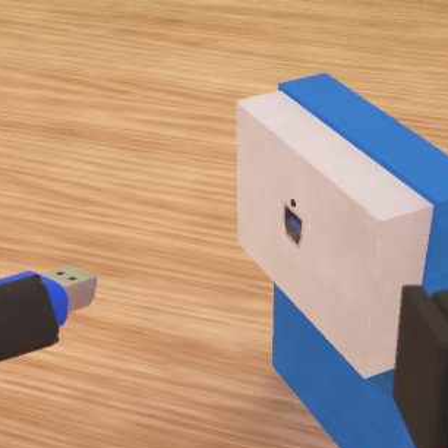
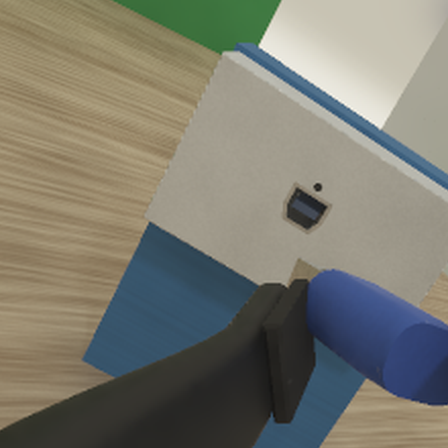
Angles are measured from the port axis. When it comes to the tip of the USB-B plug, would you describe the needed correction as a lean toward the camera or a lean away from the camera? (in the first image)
Toward
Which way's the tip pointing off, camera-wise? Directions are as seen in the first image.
Away from the camera.
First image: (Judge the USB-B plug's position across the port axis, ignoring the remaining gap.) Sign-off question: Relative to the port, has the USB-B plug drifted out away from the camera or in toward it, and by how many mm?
In toward the camera, 12.5 mm
